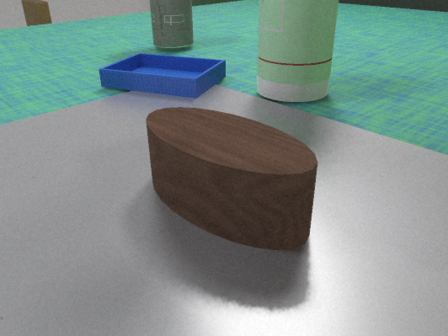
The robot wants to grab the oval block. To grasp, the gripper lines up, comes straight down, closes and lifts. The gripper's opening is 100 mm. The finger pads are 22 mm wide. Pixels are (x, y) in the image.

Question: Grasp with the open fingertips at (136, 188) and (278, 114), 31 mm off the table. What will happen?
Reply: It's held firmly, and lifts cleanly.
